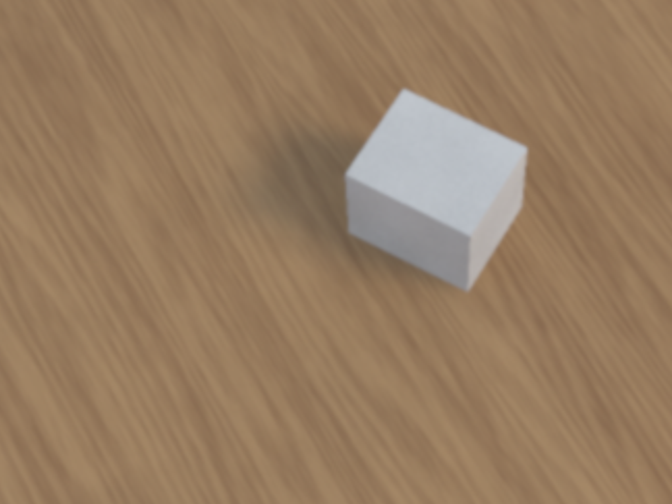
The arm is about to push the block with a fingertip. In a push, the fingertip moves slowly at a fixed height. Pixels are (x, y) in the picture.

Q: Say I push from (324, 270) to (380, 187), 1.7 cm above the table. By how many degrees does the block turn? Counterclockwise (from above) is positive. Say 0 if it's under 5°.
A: -15
